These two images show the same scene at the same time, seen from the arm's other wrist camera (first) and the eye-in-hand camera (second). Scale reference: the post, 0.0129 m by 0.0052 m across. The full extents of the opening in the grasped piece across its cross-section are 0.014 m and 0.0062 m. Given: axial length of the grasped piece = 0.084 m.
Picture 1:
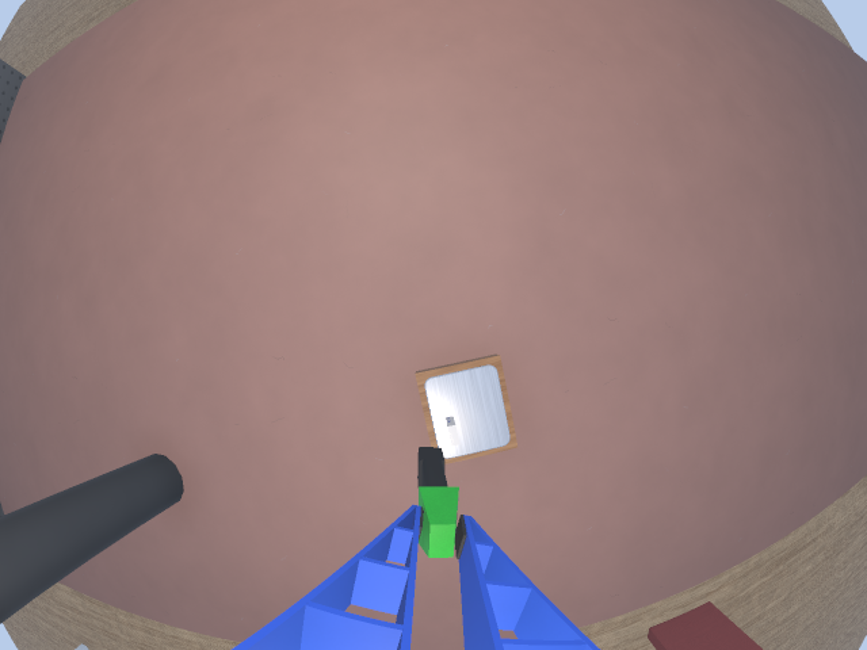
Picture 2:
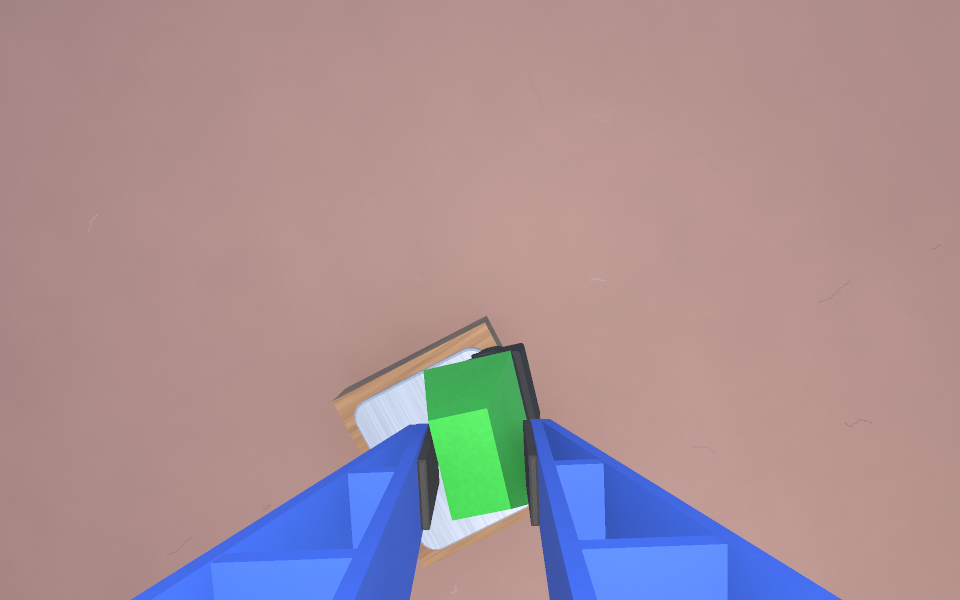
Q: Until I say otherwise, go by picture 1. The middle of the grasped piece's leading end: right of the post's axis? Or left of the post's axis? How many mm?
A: left, 16 mm

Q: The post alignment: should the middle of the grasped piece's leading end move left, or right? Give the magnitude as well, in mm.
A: right, 16 mm

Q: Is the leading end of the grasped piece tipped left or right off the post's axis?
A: left

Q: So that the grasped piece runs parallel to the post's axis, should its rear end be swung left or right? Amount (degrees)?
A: left, 3.0°

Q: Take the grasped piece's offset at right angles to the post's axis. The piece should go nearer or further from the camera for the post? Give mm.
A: Nearer, 14 mm.

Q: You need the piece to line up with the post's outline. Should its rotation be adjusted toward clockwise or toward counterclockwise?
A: It should be adjusted toward counterclockwise.

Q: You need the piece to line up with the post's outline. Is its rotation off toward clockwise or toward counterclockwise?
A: It's off toward clockwise.

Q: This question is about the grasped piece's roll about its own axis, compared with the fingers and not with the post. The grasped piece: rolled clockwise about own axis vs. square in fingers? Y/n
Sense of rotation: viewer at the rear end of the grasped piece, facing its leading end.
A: no
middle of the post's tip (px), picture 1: [453, 435]
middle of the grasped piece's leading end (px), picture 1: [429, 463]
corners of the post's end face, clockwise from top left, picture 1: [447, 426], [455, 424], [459, 444], [451, 446]
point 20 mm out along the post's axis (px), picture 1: [455, 444]
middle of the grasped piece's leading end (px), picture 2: [508, 384]
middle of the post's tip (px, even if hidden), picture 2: [475, 443]
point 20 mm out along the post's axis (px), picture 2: [471, 465]
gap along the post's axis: 6 mm
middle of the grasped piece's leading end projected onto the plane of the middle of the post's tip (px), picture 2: [508, 379]
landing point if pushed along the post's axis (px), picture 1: [429, 460]
